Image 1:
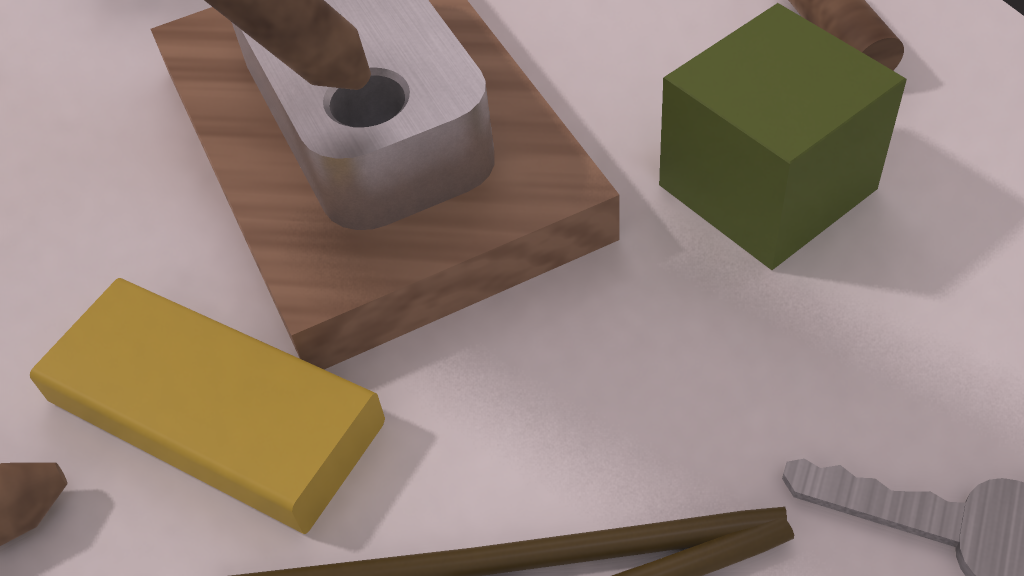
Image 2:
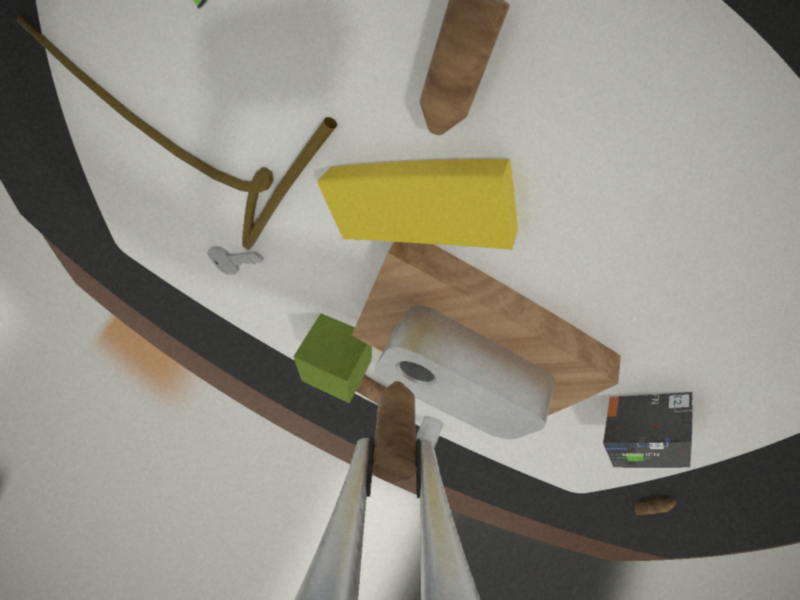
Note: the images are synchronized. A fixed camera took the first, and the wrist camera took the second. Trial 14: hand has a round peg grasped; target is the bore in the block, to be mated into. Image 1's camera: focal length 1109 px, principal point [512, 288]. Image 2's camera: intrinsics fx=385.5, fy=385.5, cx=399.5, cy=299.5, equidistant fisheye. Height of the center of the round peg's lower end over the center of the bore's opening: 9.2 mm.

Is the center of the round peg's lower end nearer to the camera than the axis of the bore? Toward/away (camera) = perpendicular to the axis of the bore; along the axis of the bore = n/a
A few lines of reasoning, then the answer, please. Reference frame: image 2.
Image 2: tip at [397, 385], bore at [415, 373]
Image 1: tip at [361, 79], bore at [366, 96]
Let g be the gap along the axis, d the offset away from image 2's camera, and s the offset to the right in image 2
s ≈ -4.9 mm
In image 2 it looks 7.5 mm out along the axis: 0.91 g + 0.42 d + 0.01 s = 7.5
In image 1 it looks -0.1 mm across the axis (right is positive): 0.93 d - 0.36 s = -0.1
Solving: g = 9.2 mm, d = -2.0 mm
Final answer: yes
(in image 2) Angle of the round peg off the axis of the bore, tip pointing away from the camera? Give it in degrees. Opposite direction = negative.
29
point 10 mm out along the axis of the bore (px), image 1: [357, 60]
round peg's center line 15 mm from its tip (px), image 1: [308, 35]
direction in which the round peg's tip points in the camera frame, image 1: [0.60, 0.44, 0.66]
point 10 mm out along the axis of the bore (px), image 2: [406, 393]
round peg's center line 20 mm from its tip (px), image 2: [396, 420]
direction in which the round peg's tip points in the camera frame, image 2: [0.02, -0.46, 0.89]
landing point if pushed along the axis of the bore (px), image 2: [406, 367]
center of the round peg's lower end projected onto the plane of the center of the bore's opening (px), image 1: [370, 113]
